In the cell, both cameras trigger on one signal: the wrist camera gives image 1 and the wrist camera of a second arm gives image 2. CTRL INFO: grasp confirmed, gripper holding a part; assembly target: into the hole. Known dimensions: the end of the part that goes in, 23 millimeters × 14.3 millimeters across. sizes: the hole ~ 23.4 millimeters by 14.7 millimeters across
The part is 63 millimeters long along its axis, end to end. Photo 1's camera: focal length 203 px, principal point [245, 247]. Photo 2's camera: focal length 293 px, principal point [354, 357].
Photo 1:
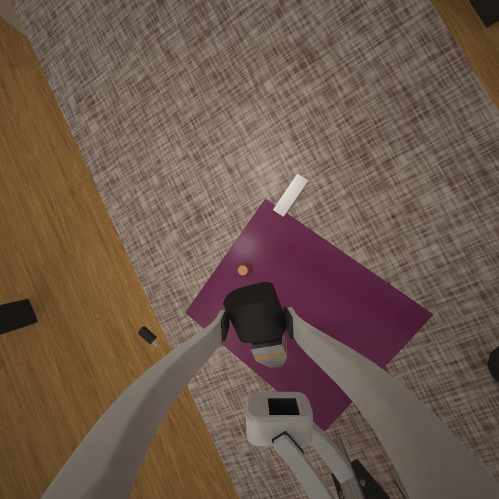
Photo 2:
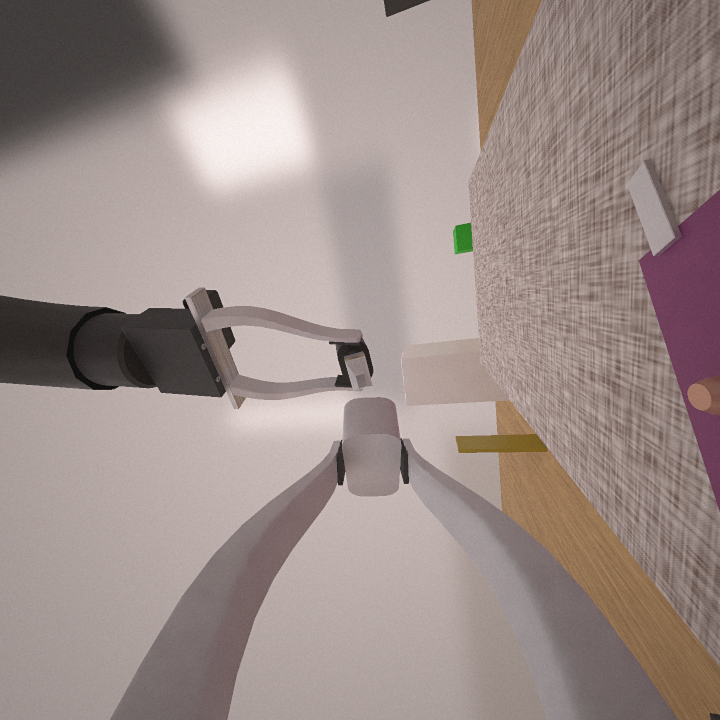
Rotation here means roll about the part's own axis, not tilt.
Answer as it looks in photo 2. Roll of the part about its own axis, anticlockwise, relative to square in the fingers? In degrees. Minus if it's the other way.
9
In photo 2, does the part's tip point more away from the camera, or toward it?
Toward
